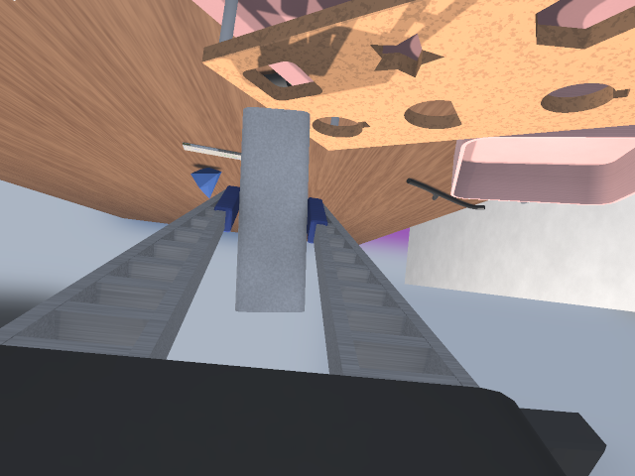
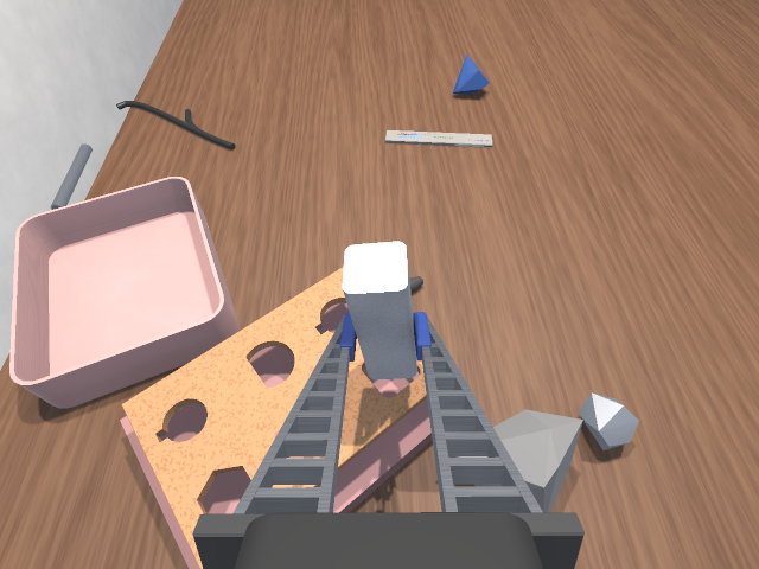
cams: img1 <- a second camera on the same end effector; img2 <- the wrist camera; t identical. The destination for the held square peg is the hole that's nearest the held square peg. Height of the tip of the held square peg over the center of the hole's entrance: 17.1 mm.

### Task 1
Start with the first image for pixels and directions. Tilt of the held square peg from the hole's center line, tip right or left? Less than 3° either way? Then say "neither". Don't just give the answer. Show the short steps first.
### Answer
Tip at (276, 121)
50 mm back along its center line: (272, 242)
If it were straight, that would be at (260, 241)
The difference has a component of 12.0 px right
At about 2.5 px/mm, that's 12.0 / 2.5 = 4.8 mm
Its tail end leans asin(4.8 / 50) = 6° that way, so its tip points left
=> left
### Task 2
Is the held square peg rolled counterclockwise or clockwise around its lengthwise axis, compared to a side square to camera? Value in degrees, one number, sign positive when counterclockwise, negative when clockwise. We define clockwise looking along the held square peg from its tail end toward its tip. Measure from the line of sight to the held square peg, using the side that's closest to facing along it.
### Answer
-1
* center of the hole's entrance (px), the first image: (283, 83)
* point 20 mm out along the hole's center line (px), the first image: (277, 129)
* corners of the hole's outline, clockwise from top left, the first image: (238, 72), (290, 59), (326, 93), (277, 101)
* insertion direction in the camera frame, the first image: [0.12, -0.99, 0.09]
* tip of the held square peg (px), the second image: (392, 356)
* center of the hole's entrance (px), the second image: (390, 369)
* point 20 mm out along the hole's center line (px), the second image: (390, 353)
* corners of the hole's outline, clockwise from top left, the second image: (358, 366), (393, 340), (423, 372), (387, 401)
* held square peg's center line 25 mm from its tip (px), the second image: (387, 332)
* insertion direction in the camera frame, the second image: [0.02, 0.59, 0.81]
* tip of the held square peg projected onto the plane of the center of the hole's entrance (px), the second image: (392, 370)
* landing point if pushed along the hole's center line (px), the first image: (281, 82)
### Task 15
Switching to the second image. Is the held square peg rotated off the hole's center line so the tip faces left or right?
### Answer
right
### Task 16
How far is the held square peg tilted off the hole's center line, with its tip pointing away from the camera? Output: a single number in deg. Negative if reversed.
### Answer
-1
